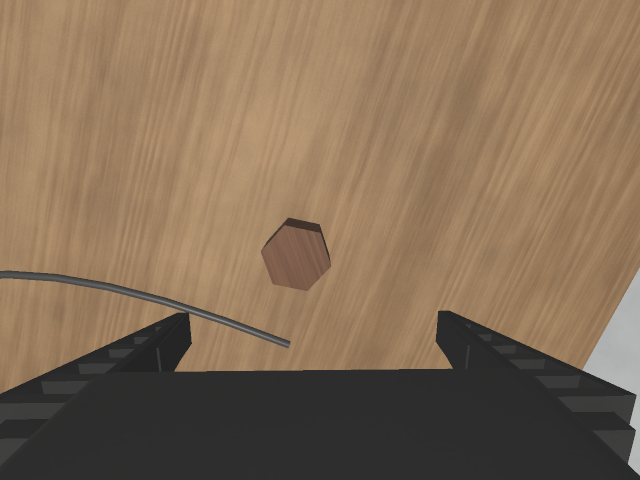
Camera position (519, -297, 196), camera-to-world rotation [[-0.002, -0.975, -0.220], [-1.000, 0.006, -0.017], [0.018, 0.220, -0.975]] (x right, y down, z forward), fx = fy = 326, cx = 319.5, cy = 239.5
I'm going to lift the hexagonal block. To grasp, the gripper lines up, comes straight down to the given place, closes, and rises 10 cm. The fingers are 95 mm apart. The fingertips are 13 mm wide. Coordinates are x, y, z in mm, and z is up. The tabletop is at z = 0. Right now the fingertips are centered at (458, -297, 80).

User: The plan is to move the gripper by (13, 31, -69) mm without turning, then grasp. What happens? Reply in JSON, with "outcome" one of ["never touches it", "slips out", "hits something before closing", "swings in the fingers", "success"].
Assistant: {"outcome": "success"}
